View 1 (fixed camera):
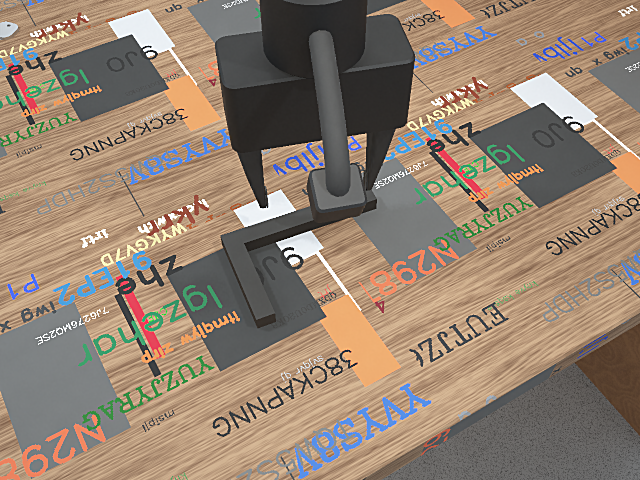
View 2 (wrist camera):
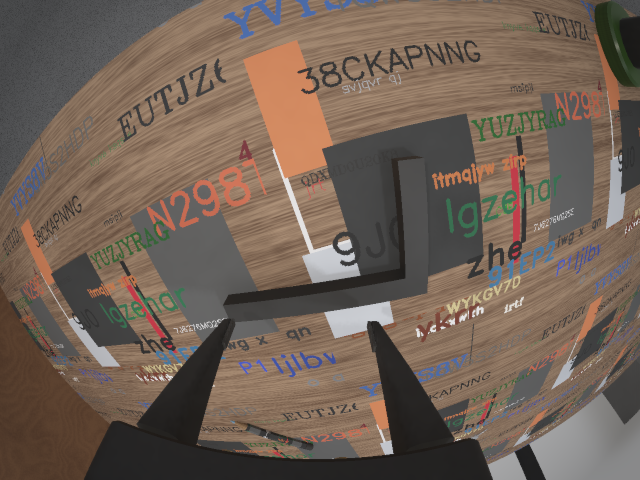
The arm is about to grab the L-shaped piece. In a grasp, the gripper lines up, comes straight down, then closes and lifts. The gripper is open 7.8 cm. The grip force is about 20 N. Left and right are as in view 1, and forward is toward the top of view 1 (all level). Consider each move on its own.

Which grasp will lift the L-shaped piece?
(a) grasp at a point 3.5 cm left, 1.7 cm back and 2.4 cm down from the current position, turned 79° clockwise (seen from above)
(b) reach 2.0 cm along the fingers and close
(a)

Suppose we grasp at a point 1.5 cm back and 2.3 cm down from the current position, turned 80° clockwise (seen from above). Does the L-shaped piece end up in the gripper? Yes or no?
Yes

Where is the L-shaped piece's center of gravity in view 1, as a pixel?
(283, 242)

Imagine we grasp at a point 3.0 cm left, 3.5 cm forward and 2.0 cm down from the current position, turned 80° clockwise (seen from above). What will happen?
A finger hits the L-shaped piece on the way in.

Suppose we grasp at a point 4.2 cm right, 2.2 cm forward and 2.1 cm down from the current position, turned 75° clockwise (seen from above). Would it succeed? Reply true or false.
true

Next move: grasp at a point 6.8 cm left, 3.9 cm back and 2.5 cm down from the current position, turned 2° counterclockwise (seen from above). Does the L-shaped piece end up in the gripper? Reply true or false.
true

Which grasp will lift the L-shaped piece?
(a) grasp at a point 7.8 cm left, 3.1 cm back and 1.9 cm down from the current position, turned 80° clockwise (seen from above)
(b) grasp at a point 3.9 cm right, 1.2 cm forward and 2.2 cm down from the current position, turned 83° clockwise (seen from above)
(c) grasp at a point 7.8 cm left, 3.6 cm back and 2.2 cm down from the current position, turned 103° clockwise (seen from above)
(b)

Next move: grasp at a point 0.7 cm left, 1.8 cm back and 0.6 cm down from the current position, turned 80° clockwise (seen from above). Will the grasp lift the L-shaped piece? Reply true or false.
false

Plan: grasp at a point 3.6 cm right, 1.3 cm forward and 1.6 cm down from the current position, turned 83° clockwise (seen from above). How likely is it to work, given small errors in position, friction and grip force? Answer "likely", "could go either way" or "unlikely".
could go either way

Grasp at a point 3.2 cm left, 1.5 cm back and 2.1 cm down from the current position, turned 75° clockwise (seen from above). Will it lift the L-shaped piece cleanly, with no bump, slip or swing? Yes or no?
Yes

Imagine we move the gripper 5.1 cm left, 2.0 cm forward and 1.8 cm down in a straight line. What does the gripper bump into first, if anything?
Nothing
